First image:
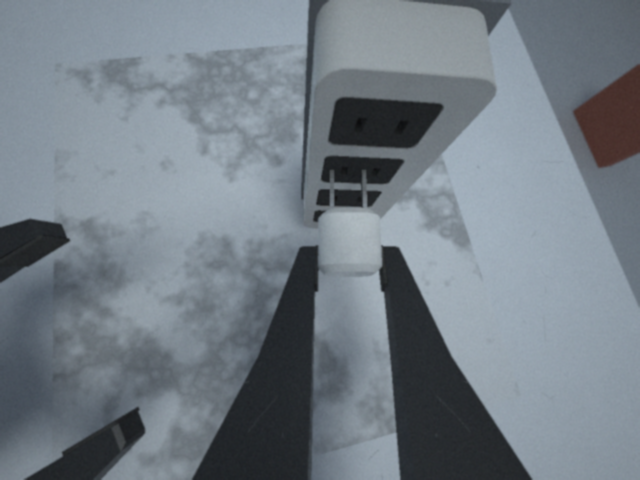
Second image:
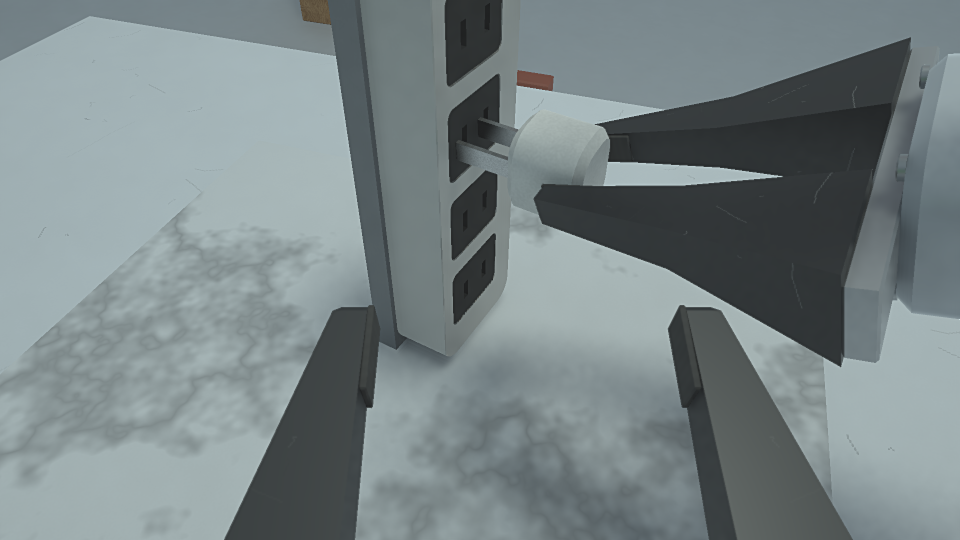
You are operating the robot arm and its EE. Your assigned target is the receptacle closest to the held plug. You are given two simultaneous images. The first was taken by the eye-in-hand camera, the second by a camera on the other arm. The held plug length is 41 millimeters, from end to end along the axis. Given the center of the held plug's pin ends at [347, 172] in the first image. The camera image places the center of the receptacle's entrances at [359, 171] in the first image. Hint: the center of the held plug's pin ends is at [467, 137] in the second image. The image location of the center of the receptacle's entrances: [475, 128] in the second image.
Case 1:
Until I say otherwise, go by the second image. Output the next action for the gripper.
Twist the held plug 6 deg clockwise, as seen from its rear end. Shift the held plug 3.4 mm toward the top of the picture and 3.6 mm further from the camera. Then push it straight in.
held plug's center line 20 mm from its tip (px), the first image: [348, 220]
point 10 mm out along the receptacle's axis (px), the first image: [360, 194]
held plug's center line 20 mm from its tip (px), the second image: [527, 158]
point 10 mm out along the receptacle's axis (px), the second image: [504, 137]
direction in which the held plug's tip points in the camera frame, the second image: [-0.86, -0.36, 0.35]
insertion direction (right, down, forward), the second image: [-0.86, -0.34, 0.37]
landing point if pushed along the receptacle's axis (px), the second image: [467, 137]
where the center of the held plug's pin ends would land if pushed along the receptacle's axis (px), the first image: [347, 172]
